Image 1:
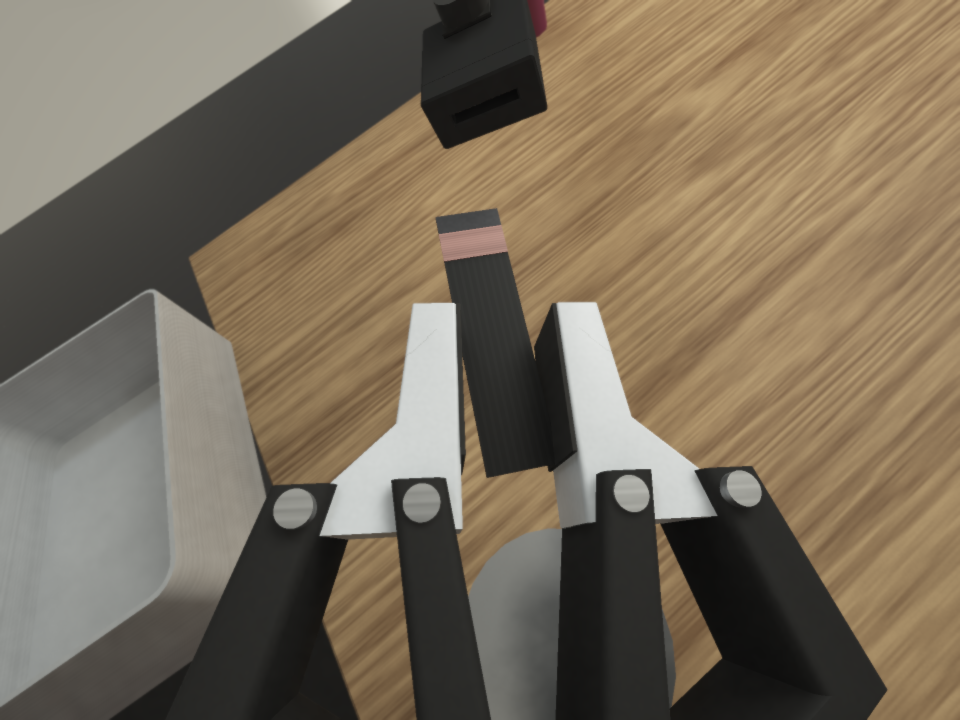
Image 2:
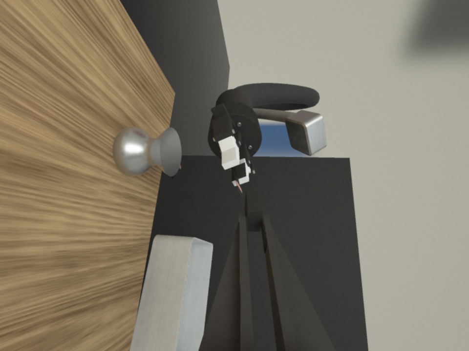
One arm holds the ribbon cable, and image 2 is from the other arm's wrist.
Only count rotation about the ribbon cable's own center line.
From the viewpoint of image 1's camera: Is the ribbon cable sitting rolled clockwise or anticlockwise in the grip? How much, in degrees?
2 degrees anticlockwise
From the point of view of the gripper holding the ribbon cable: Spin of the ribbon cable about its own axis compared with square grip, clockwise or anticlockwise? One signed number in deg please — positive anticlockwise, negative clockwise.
2
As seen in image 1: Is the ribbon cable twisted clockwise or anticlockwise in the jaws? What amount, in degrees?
2 degrees anticlockwise
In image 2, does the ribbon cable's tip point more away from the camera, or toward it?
toward
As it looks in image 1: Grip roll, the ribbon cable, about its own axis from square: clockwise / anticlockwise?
anticlockwise
